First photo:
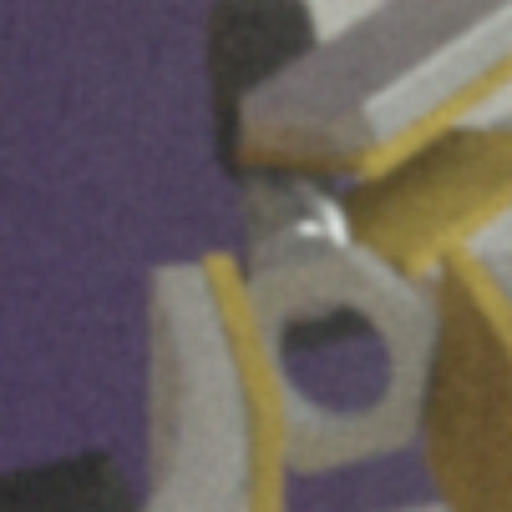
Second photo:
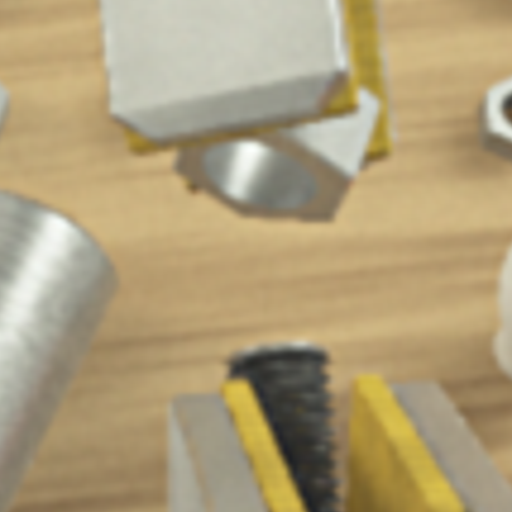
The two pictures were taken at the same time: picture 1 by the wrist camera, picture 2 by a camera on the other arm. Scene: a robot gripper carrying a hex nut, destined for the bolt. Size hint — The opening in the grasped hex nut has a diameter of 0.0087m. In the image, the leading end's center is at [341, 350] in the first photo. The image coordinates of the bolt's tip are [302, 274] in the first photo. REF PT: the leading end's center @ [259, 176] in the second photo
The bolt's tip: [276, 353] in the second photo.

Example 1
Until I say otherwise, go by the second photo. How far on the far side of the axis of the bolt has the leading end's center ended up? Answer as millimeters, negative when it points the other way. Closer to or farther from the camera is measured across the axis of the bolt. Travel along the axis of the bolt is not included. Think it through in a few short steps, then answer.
The second photo: leading end at [259, 176], bolt at [276, 353]
The first photo: leading end at [341, 350], bolt at [302, 274]
Let g be the gap along the axis, d the offset away from the second photo's camera, and s the offset to the right in the second photo
s ≈ -0.1 mm
In the second photo it looks 13.2 mm out along the axis: 0.98 g - 0.22 d = 13.2
In the first photo it looks 1.7 mm across the axis (right is positive): -1.0 d - 0.02 s = 1.7
Solving: g = 13.1 mm, d = -1.7 mm
Answer: -1.7

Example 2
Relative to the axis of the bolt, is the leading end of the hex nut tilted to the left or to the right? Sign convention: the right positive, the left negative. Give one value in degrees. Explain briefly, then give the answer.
Leading end at [259, 176]
10 mm back along its center line: [298, 66]
If it were straight, that would be at [248, 50]
The difference has a component of 48.6 px to the right
At about 13.58 px/mm, that's 48.6 / 13.58 = 3.6 mm
Its tail end leans asin(3.6 / 10) = 21° that way, so its leading end points to the left
Answer: -21

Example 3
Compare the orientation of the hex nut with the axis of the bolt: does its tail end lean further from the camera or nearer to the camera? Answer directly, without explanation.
further

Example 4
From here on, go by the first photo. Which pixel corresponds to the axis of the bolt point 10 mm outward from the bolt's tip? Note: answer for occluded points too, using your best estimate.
[312, 332]

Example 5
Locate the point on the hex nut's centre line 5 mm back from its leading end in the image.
[328, 361]

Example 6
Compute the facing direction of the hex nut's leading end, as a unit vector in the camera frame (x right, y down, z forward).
[0.38, -0.10, 0.92]

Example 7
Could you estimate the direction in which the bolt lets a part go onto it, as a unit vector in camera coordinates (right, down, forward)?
[0.10, -0.42, 0.90]

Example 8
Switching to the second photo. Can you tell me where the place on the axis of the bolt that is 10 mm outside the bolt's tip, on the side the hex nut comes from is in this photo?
[265, 224]

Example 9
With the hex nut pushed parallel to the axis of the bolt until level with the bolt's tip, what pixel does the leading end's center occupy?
[274, 348]

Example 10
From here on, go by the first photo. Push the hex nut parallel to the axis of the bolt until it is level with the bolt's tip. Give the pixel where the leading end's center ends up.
[325, 271]
